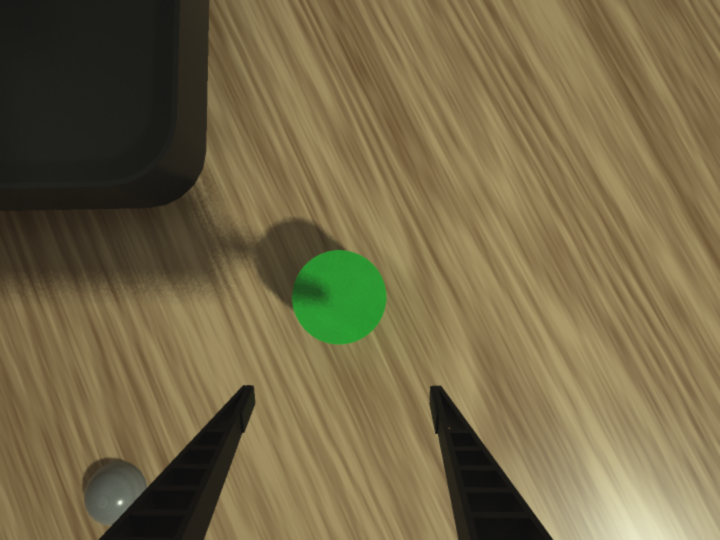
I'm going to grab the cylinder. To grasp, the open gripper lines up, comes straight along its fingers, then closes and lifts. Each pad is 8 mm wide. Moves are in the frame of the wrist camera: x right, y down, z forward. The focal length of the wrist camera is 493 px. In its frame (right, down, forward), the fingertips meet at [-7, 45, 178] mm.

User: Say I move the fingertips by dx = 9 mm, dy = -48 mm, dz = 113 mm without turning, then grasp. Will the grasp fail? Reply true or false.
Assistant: true
